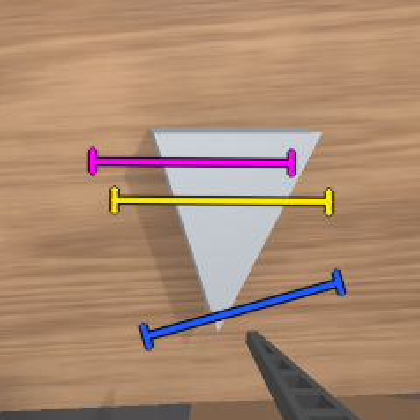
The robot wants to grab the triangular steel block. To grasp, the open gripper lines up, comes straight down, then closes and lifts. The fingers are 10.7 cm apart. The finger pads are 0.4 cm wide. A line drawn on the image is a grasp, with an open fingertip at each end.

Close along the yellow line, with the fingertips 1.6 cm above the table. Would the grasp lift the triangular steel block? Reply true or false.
true
